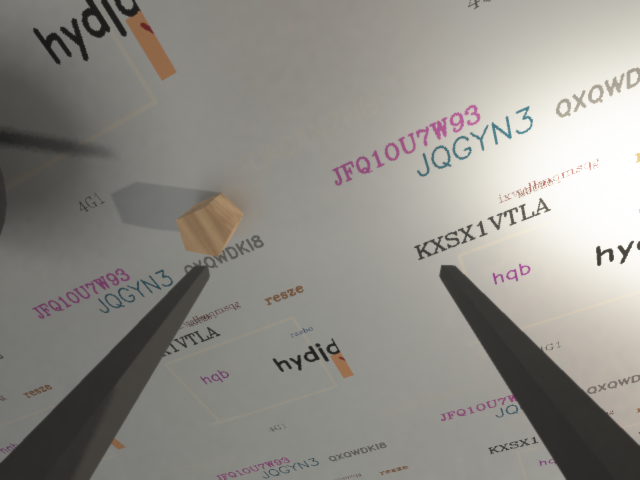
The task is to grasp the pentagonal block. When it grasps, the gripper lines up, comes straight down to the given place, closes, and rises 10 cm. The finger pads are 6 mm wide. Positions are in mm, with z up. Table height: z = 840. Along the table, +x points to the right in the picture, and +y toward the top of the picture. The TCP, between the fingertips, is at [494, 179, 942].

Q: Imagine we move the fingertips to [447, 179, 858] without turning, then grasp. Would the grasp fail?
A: Yes.

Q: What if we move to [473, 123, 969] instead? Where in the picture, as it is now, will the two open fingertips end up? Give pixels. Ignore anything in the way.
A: [155, 431] and [386, 431]

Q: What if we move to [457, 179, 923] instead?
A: [142, 247] and [342, 247]

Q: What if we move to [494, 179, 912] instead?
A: [231, 237] and [416, 237]

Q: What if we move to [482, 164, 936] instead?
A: [192, 293] and [400, 293]

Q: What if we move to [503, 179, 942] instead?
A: [234, 270] and [465, 270]

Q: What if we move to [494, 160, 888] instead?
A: [246, 250] and [400, 250]

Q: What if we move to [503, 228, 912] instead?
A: [238, 130] and [457, 129]

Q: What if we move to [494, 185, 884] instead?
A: [243, 207] and [403, 206]
